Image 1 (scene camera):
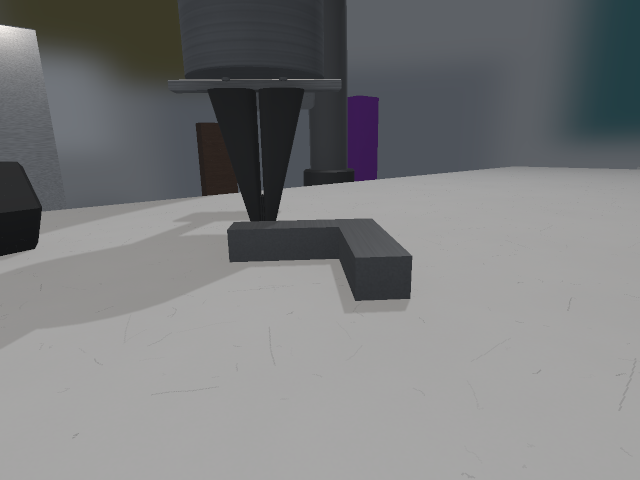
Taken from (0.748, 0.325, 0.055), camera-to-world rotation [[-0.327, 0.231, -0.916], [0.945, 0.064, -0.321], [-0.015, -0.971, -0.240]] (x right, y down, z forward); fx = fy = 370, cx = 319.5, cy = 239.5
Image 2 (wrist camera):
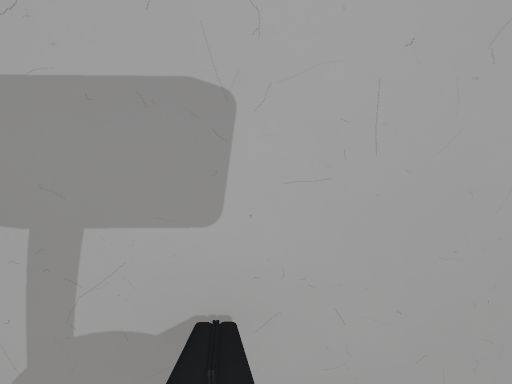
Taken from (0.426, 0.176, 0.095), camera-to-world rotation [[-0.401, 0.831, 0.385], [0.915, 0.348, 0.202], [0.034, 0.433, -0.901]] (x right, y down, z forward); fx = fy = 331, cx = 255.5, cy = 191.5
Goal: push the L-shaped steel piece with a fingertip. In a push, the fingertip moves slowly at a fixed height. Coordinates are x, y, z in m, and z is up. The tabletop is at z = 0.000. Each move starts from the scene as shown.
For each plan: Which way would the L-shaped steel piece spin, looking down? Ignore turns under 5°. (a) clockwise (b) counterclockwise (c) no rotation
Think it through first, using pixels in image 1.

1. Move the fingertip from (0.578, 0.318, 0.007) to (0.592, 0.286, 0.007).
Center of mass: (328, 245)
Path: (428, 255) to (354, 257)
Looking along the push, its line passes 0.018 m left of the center of mass.
Pushing on the left turns it clockwise.
Answer: a

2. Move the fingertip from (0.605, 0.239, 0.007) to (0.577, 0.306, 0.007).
Center of mass: (328, 245)
Path: (246, 258) to (403, 253)
Looking along the push, its line passes 0.012 m right of the center of mass.
Pushing on the right turns it counterclockwise.
Answer: b
